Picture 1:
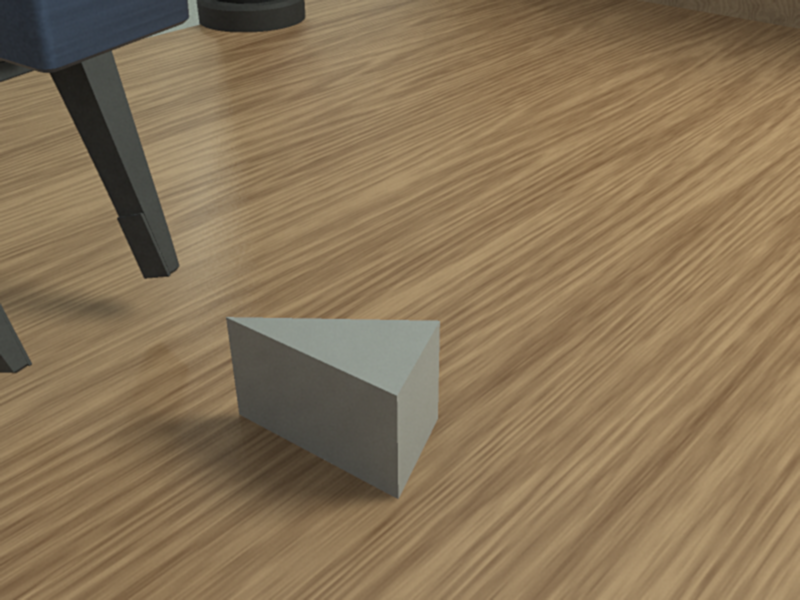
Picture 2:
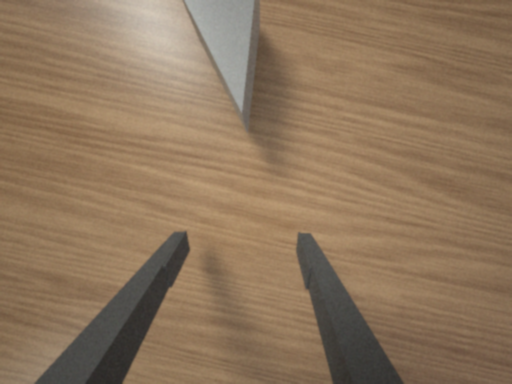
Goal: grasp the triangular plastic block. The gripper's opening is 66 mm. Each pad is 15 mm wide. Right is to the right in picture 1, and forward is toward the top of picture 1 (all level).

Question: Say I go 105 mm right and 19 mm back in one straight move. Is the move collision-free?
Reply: No
